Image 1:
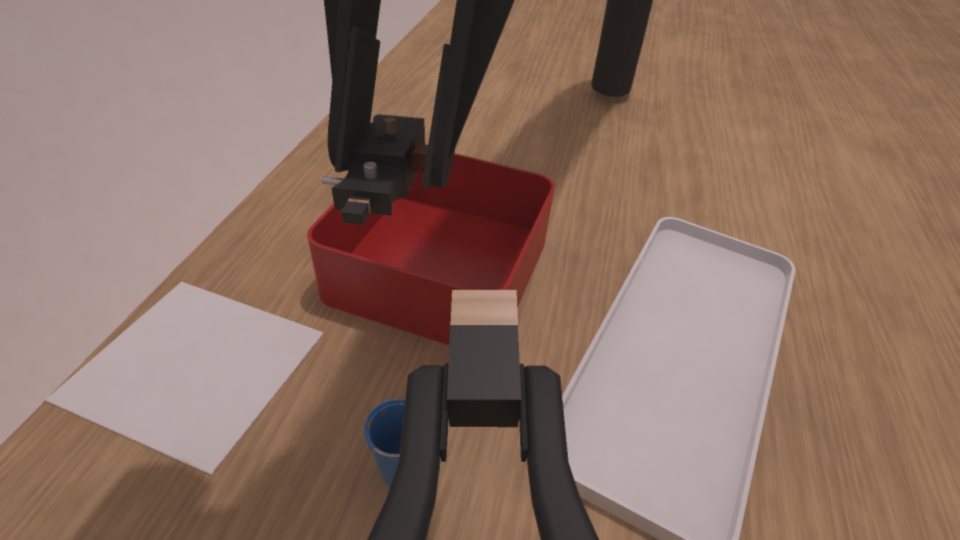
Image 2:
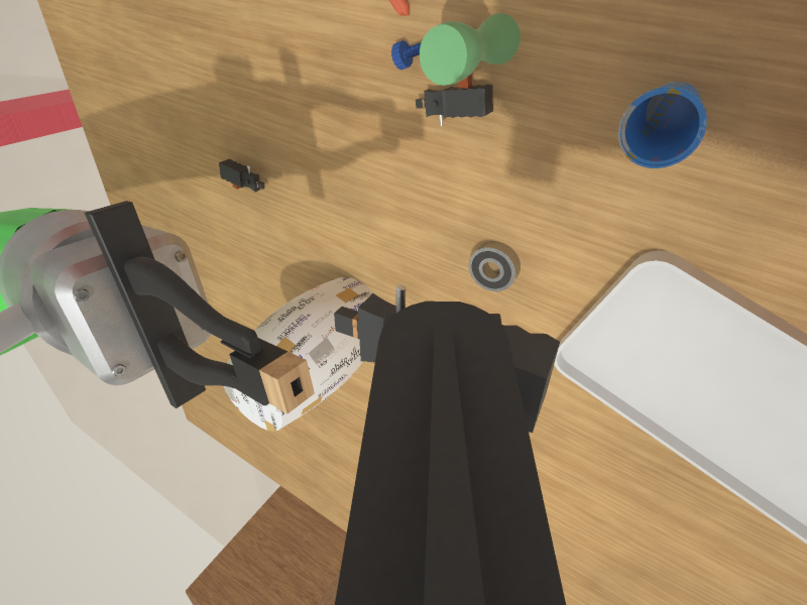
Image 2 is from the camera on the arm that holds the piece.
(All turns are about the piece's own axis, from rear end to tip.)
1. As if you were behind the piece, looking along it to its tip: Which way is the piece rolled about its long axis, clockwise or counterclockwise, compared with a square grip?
clockwise
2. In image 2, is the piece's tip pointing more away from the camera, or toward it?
away
